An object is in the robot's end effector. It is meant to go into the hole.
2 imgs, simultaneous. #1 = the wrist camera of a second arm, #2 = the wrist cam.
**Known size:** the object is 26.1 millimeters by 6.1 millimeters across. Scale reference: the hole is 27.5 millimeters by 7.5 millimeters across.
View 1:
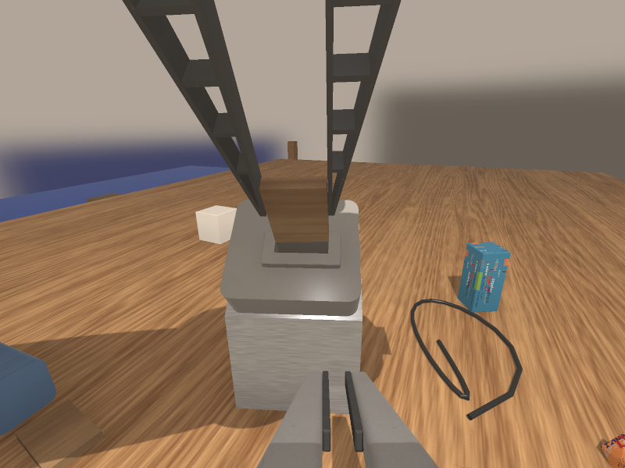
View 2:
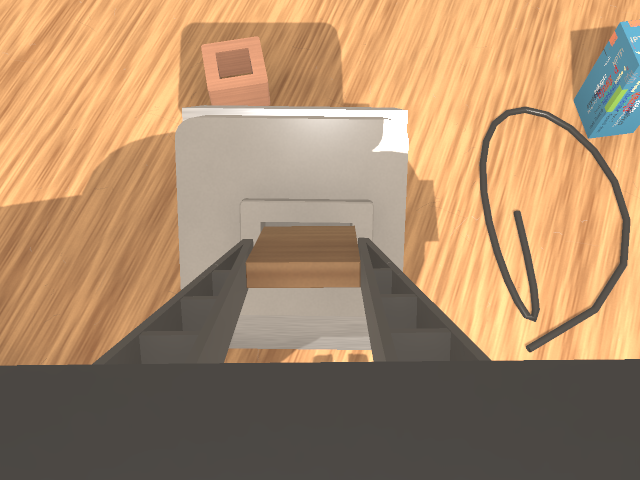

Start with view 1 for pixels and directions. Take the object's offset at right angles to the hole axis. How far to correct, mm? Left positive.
1.2 mm
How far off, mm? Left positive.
-1.2 mm
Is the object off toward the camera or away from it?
away
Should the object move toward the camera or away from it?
toward
